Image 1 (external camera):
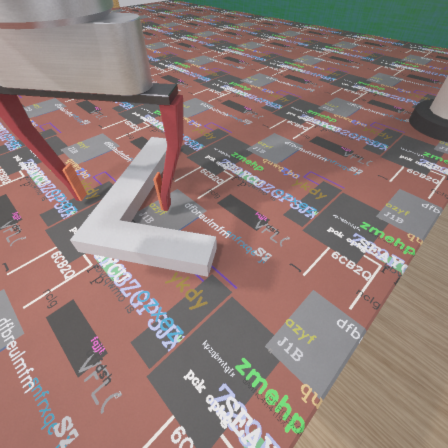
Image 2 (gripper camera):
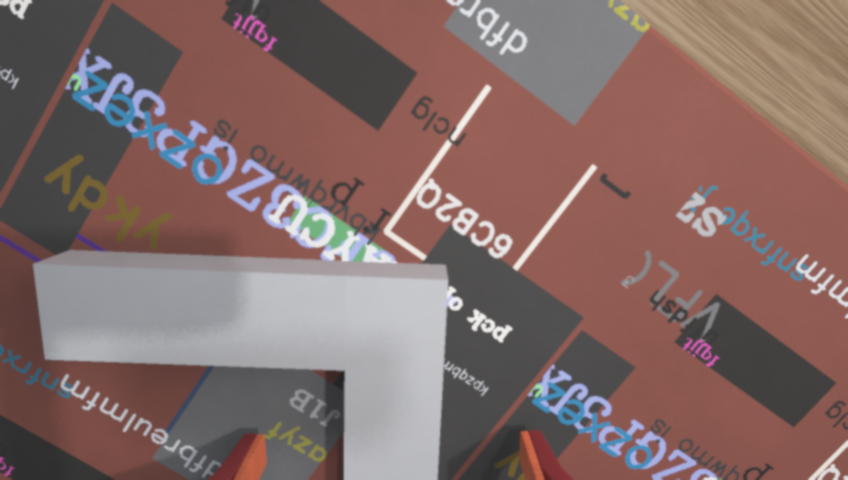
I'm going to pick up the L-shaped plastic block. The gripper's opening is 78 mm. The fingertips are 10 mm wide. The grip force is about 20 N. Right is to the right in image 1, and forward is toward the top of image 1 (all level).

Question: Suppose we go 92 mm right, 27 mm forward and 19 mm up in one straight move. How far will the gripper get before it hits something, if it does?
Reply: About 30 mm
